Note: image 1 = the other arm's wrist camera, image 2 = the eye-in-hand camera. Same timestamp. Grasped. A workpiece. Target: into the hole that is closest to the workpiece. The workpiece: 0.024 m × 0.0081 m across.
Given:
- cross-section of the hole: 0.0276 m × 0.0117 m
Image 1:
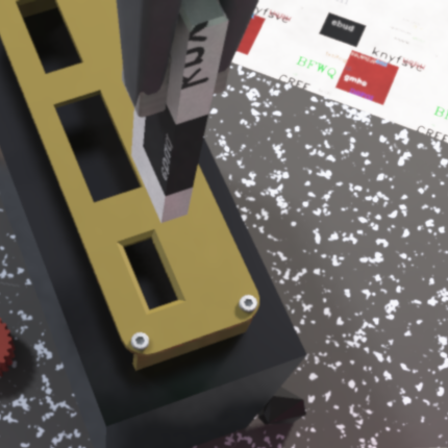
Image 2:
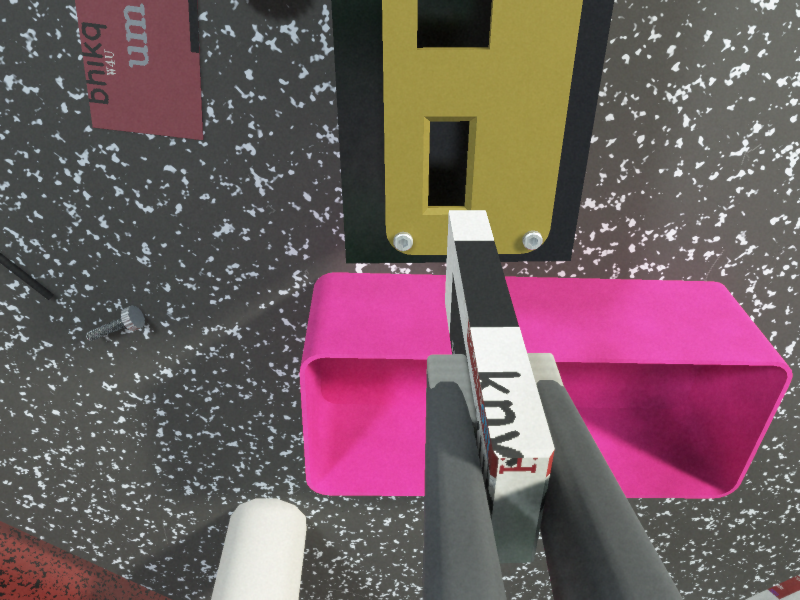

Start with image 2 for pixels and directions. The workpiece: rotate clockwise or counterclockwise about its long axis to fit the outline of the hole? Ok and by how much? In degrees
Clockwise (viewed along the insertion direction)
0°

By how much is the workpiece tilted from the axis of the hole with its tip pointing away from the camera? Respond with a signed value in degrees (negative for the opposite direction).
0

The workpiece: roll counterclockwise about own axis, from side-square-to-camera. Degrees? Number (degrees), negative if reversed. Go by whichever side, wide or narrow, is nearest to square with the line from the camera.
-13

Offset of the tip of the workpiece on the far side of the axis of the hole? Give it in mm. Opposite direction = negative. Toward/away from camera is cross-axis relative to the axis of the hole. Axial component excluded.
-1.1

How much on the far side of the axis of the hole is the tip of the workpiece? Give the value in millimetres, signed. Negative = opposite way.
-1.1
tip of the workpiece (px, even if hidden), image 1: [158, 185]
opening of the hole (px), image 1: [150, 271]
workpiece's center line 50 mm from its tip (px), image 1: [175, 60]
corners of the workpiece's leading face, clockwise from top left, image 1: [134, 158], [155, 151], [183, 214], [162, 221]
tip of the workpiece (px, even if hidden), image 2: [463, 256]
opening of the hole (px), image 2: [448, 167]
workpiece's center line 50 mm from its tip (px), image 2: [493, 404]
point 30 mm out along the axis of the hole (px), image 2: [457, 211]
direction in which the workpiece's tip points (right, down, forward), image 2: [-0.03, -0.56, 0.83]
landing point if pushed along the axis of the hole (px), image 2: [445, 165]
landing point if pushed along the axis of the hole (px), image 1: [147, 269]

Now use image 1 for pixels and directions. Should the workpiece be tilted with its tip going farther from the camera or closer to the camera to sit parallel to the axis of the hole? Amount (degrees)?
0°
